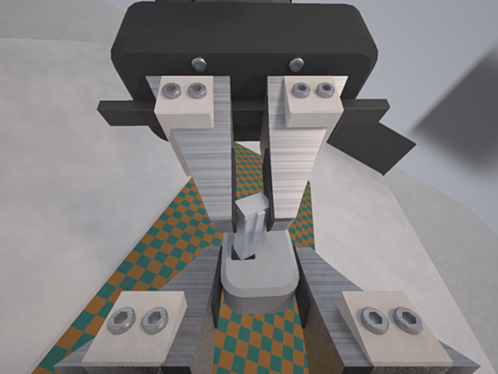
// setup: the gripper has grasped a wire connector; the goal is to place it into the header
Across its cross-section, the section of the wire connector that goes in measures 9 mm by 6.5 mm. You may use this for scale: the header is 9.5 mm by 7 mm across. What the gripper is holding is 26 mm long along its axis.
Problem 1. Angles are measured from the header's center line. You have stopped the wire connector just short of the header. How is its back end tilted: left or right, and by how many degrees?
Right, 5°
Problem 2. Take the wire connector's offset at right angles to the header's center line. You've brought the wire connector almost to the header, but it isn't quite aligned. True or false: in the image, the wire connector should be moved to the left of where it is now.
True
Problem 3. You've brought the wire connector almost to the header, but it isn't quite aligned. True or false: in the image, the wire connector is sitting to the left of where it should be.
False
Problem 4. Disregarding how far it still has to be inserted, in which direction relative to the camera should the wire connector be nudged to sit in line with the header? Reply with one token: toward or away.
toward
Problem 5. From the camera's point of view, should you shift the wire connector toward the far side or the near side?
The near side
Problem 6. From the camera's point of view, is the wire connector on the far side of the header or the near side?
The far side
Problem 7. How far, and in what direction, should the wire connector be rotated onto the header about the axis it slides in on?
28 degrees clockwise
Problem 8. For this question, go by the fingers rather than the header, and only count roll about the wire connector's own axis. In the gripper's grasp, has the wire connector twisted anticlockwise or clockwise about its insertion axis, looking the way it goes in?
Anticlockwise
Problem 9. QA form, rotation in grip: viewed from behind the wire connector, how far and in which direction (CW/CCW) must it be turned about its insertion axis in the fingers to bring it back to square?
28° CW
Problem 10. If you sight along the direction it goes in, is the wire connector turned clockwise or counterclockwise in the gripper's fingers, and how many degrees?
Counterclockwise, 28 degrees
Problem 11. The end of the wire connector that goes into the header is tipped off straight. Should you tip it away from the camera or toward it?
toward
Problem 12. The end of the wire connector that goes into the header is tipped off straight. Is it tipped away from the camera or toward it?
away
